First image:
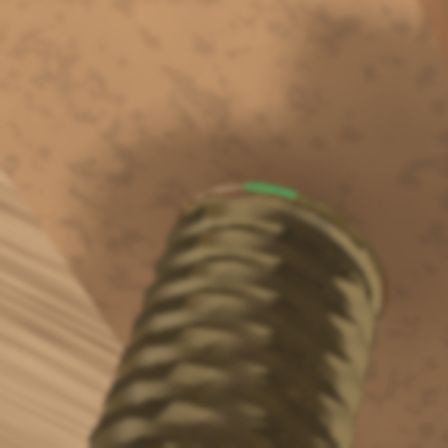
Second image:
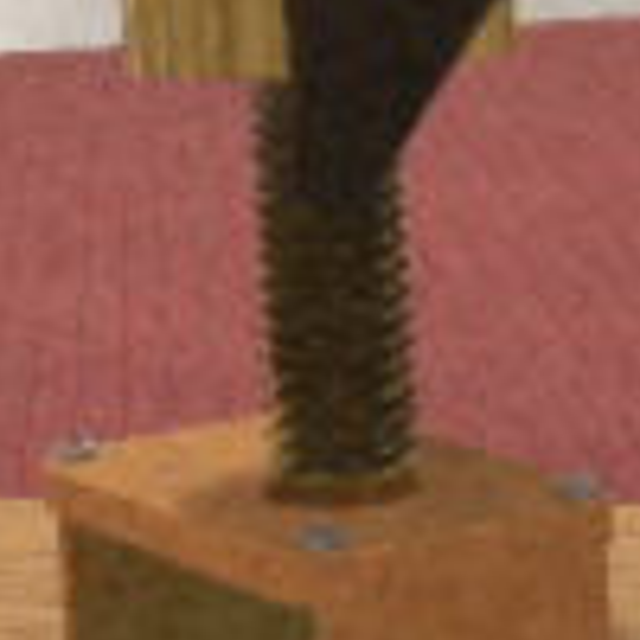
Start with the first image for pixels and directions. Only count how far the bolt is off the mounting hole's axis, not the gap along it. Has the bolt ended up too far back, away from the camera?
No

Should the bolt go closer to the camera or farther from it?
Farther
